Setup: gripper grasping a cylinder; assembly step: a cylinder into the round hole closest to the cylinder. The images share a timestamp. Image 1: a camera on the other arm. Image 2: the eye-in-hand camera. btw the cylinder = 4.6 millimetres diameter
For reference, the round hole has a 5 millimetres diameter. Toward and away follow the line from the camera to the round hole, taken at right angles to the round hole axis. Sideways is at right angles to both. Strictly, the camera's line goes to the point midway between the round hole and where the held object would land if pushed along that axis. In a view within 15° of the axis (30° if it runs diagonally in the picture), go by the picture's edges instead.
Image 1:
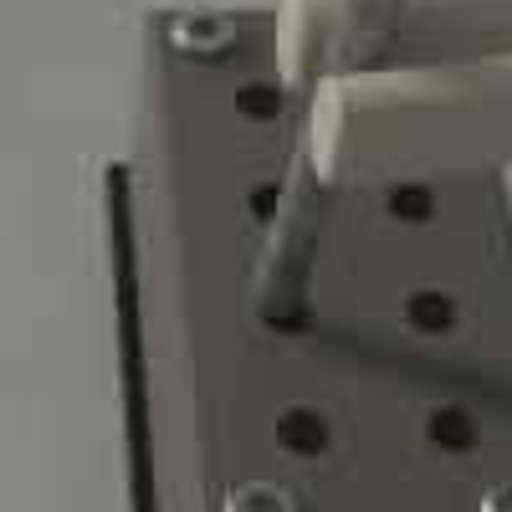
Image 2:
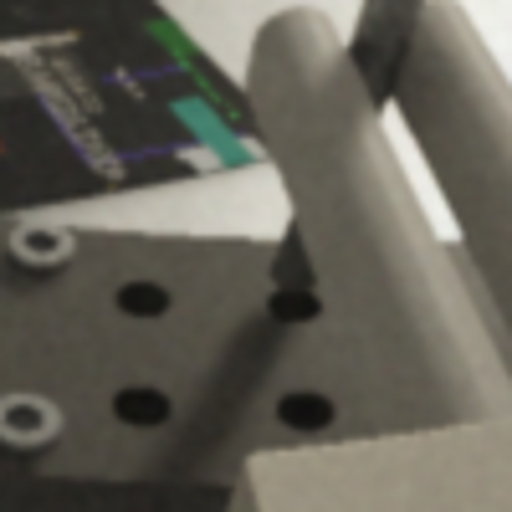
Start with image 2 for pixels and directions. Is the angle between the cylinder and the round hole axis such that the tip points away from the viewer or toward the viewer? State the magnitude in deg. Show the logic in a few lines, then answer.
If it were straight, the cylinder would be seen about 46° from end-on
It's seen about 39° from end-on
Its back end leans 46 - 39 = 7° toward the viewer, so its tip points away from the viewer
Answer: Away, 7°

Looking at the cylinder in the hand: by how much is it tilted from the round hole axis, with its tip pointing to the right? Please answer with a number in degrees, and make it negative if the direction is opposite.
-3

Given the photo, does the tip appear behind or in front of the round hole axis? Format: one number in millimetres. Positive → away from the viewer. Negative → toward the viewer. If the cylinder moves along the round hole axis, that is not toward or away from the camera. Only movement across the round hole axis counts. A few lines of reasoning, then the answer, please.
Image 2: tip at (294, 276), round hole at (294, 305)
Image 1: tip at (274, 299), round hole at (288, 313)
Let g be the gap along the axis, d the offset away from image 2's camera, and s the offset to the right in image 2
s ≈ -0.8 mm
In image 2 it looks 2.7 mm out along the axis: 0.7 g + 0.71 d = 2.7
In image 1 it looks -1.5 mm across the axis (right is positive): -1.0 d + 0.04 s = -1.5
Solving: g = 2.4 mm, d = 1.5 mm
Answer: +1.5
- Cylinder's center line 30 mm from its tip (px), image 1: (352, 62)
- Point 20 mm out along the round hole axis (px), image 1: (311, 163)
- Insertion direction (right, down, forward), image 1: [-0.07, 0.77, 0.63]
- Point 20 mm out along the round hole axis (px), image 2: (339, 148)
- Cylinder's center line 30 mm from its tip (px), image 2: (375, 54)
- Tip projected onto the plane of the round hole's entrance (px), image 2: (289, 293)
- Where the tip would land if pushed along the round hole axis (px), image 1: (272, 316)

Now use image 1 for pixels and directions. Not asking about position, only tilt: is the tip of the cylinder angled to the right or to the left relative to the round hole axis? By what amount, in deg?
Left, 7°

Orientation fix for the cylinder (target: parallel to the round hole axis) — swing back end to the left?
Yes

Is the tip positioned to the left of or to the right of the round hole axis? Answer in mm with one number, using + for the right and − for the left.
-1.5
